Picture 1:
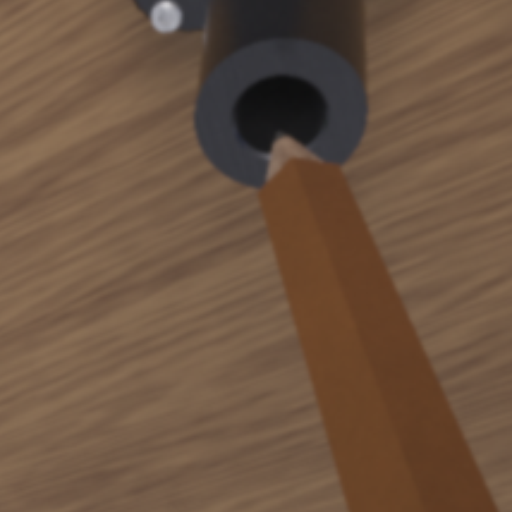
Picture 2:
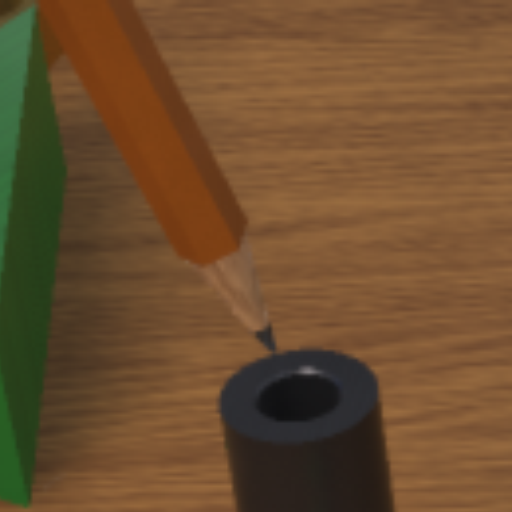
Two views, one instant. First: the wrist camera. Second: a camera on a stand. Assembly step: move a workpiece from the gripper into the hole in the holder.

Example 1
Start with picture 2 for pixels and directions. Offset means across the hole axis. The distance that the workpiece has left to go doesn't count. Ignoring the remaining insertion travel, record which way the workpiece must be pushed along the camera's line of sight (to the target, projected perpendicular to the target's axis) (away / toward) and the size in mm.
Away, 3.3 mm

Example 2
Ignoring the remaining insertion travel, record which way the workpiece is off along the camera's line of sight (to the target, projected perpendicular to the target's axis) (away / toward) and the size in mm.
Toward, 3.3 mm

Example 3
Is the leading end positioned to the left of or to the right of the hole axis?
left

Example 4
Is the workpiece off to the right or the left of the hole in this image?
The left

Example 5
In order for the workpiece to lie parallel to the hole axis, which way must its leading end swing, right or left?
left

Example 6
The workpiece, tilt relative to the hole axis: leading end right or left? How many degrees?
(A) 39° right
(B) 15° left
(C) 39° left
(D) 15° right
D

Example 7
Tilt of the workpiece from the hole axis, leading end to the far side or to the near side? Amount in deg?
far side, 8°
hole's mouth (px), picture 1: x=279, y=118
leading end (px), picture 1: x=279, y=135
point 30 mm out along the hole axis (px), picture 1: x=272, y=265
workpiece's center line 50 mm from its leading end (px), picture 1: x=345, y=315
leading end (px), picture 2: x=273, y=350
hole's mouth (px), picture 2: x=298, y=395
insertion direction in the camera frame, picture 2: [0.06, 0.72, 0.69]
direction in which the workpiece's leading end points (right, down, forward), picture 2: [0.29, 0.57, 0.77]
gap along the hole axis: 1.01 cm
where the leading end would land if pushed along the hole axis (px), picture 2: x=282, y=411
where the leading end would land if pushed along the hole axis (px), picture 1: x=282, y=90
